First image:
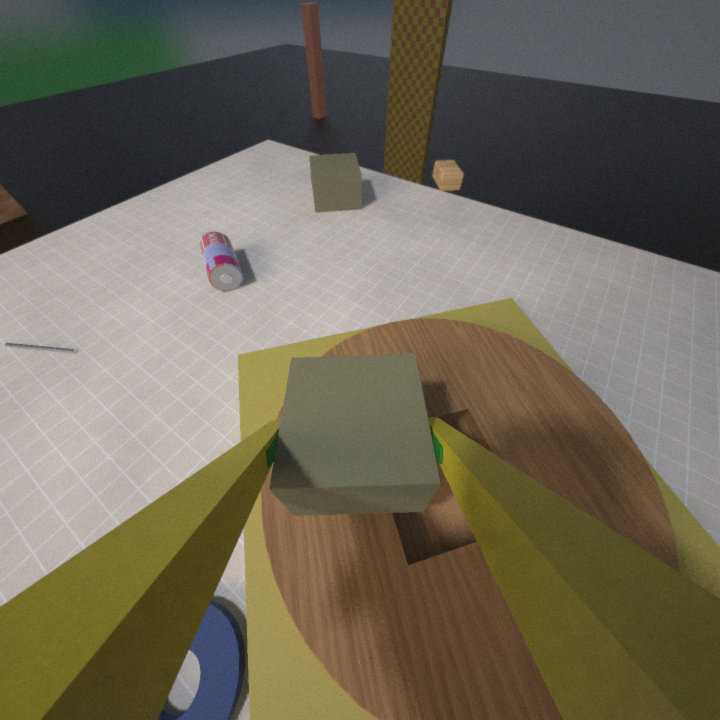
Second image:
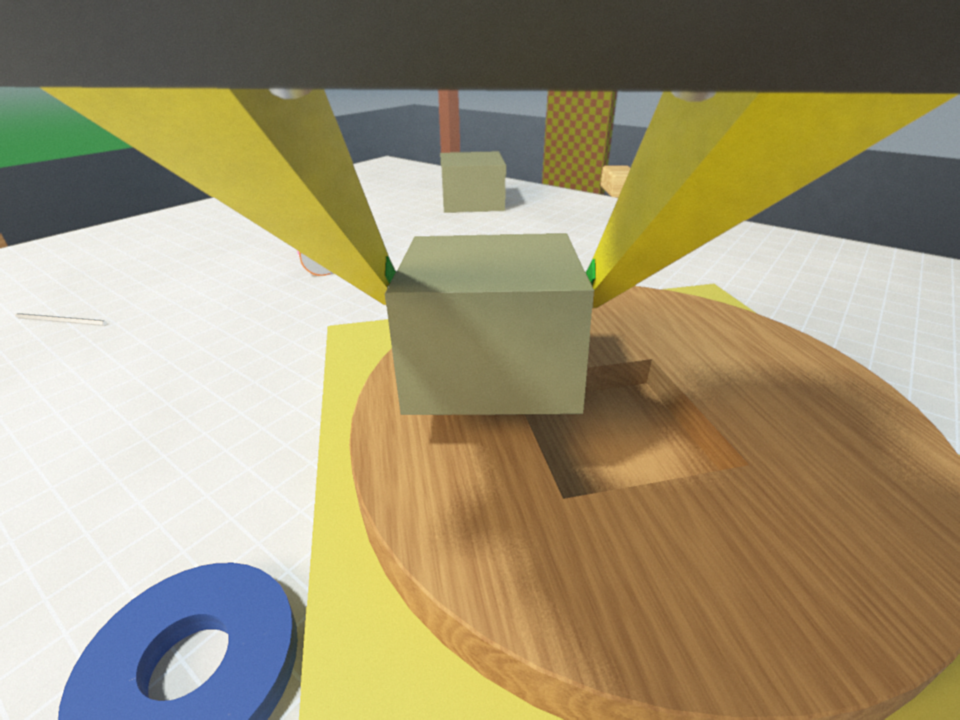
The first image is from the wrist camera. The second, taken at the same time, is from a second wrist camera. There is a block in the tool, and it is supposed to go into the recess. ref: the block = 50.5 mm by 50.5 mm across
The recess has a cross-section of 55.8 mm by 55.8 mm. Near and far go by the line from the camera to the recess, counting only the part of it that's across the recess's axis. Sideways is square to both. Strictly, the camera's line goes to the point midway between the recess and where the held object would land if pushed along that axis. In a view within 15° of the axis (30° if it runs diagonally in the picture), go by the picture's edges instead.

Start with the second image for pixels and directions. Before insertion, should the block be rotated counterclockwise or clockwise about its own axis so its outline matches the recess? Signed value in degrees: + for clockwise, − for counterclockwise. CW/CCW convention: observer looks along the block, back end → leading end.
-14
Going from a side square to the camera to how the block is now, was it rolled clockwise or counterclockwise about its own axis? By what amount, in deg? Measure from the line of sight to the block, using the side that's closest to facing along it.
1 deg clockwise
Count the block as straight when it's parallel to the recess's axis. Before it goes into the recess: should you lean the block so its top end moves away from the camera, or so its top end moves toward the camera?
toward
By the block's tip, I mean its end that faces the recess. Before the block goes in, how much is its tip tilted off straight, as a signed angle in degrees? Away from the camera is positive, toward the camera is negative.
-4°
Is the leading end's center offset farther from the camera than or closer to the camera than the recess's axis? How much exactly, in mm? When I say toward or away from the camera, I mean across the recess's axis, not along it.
2.4 mm farther
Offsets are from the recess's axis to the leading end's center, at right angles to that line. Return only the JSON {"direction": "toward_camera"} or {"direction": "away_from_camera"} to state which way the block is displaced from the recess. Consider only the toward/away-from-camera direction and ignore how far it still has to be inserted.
{"direction": "away_from_camera"}
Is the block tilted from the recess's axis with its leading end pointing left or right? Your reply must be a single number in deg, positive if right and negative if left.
+2
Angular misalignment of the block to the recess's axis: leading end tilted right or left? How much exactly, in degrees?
2 deg right
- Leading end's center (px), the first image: [357, 451]
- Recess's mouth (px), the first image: [442, 475]
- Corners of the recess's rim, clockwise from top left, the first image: [368, 435], [468, 408], [530, 523], [408, 565]
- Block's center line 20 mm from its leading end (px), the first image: [355, 431]
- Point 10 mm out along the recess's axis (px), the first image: [448, 469]
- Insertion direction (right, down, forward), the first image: [0.00, 0.58, 0.82]
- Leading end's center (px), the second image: [491, 368]
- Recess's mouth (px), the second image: [615, 416]
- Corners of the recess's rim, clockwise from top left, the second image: [508, 378], [652, 358], [749, 465], [562, 499]
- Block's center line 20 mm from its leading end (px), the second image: [490, 311]
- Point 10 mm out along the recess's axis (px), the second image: [619, 391]
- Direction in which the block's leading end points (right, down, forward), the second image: [0.03, 0.87, 0.49]
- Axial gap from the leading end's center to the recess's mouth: 12.4 mm
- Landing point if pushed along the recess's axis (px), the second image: [491, 399]
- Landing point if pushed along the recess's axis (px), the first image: [357, 459]
